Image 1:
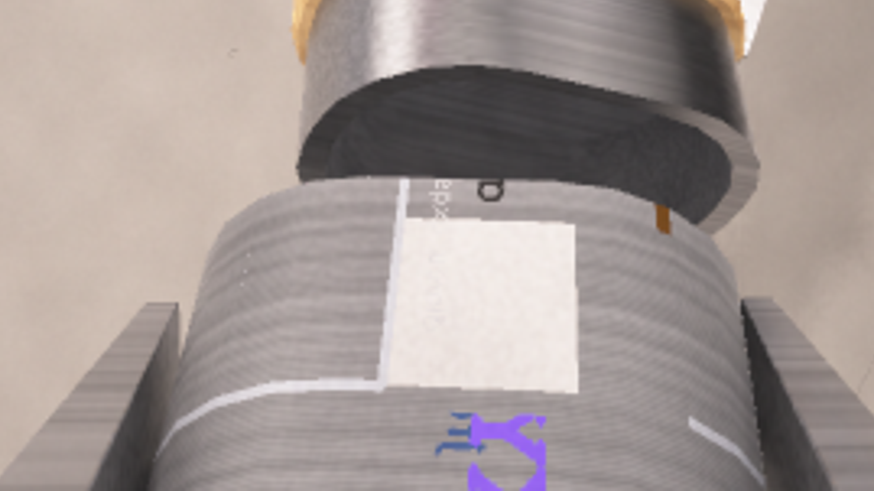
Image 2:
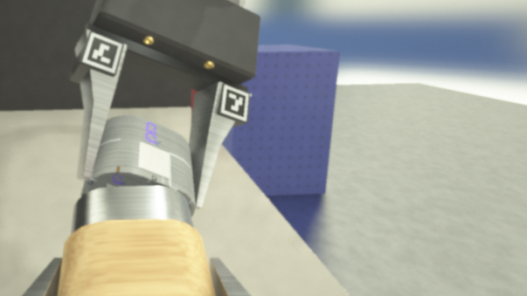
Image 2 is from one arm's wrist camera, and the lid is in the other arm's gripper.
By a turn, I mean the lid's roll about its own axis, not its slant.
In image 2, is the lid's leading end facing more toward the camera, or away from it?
Toward
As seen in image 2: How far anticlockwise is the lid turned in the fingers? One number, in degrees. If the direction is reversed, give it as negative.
-2.6
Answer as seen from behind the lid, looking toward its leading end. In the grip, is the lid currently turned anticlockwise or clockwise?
Anticlockwise
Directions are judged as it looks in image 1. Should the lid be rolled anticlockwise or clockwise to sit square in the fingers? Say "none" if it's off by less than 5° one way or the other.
none
